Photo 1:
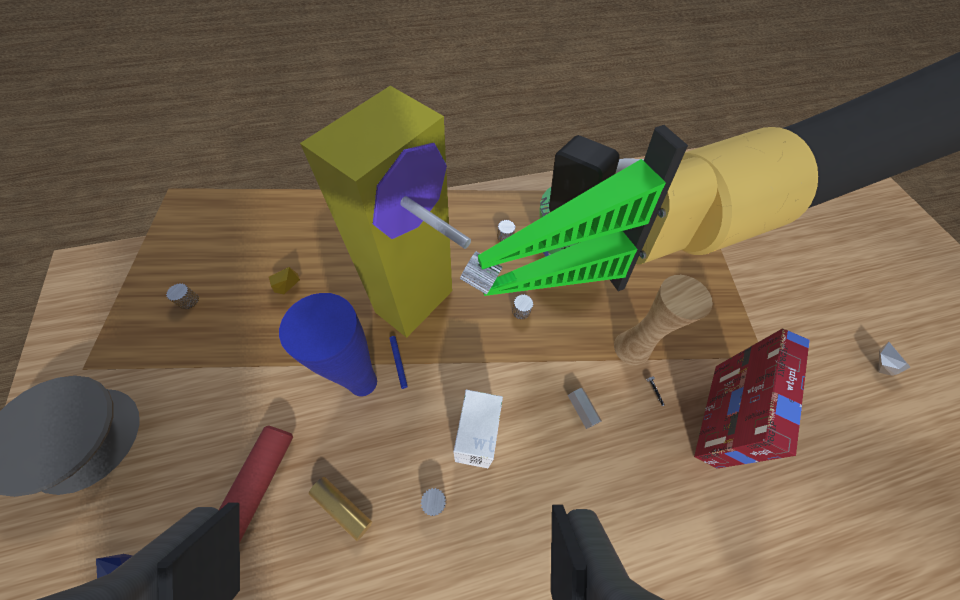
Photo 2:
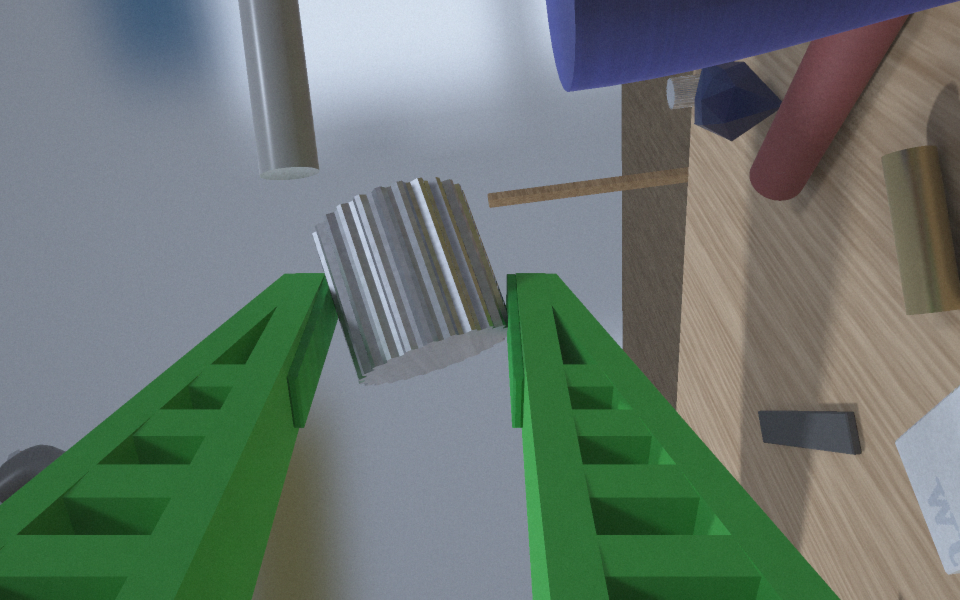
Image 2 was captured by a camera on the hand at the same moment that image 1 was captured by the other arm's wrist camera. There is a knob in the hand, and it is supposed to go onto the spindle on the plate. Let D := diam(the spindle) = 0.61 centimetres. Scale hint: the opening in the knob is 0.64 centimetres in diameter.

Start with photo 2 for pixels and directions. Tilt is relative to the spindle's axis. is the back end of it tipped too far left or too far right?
right
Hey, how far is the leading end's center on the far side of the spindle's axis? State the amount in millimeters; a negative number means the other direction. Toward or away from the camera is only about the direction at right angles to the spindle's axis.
4
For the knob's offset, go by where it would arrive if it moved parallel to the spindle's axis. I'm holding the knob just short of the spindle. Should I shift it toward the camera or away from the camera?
I should shift it toward the camera.
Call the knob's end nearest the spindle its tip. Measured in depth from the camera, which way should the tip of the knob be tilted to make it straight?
Toward the camera
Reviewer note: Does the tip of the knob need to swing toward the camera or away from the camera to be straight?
The tip needs to swing 13.3° toward the camera.
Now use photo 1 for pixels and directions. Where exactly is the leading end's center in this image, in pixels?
(468, 265)
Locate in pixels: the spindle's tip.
(467, 243)
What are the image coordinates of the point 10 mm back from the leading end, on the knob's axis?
(483, 274)
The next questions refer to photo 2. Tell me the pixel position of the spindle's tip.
(289, 173)
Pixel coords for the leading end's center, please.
(389, 216)
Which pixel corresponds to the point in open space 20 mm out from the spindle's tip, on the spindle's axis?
(313, 364)
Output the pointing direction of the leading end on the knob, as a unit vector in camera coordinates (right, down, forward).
[-0.33, -0.92, 0.22]
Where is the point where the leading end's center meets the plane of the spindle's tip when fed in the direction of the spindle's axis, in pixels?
(383, 172)
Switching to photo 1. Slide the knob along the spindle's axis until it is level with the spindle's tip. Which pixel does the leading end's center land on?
(461, 260)
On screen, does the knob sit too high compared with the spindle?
No
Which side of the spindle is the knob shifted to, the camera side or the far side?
The far side, 5 mm.
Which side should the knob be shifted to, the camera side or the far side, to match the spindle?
The camera side, 5 mm.
